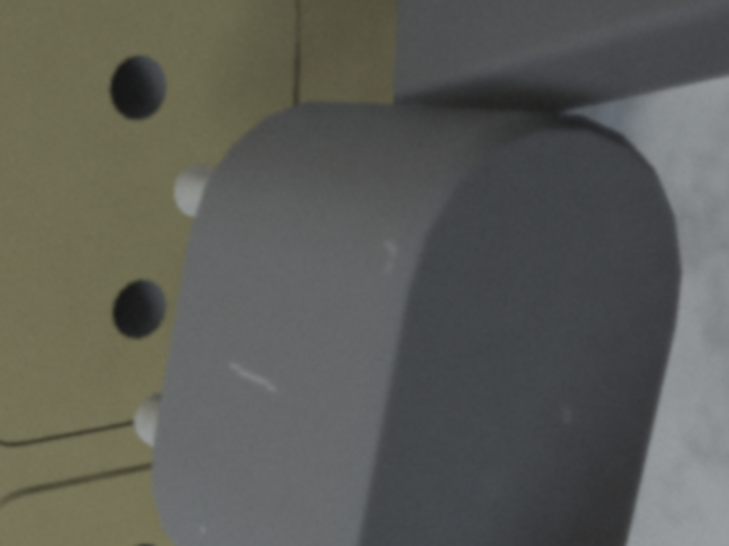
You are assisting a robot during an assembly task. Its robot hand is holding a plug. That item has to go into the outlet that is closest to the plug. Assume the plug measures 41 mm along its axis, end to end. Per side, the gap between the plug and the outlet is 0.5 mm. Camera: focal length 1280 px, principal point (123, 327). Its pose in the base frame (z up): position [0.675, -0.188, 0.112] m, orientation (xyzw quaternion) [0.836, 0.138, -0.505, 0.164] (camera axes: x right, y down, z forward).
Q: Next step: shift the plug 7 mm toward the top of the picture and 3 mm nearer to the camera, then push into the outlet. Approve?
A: No. Swing the plug's tail end 2 degrees toward the bottom of the picture and 3 degrees further from the camera, pivoting on its tip. Roll it 13 degrees anticlockwise, as seen from its tail end. Then make that move, and guide it straight in.
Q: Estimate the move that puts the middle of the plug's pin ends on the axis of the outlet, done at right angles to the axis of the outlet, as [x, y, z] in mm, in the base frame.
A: [-1.2, 7.4, -0.2]
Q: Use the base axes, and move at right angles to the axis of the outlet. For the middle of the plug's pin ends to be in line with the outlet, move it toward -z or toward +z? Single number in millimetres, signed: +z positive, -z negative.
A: 0
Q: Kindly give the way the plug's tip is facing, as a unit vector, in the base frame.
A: [-0.97, -0.22, -0.04]
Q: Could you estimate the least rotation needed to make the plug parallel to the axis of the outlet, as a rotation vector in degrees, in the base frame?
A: [0, 2, -4]
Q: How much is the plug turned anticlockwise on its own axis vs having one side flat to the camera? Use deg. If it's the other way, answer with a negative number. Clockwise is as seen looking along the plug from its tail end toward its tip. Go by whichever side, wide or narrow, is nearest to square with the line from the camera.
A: 12
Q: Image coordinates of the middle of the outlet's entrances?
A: (138, 201)
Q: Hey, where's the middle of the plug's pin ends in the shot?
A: (175, 304)
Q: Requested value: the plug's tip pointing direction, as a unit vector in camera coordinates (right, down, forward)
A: [-0.42, -0.19, 0.89]
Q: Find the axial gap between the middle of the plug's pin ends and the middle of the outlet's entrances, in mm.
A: 7 mm
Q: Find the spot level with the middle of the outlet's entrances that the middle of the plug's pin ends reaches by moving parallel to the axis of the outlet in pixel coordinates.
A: (137, 287)
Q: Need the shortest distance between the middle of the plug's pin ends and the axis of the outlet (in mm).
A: 7 mm
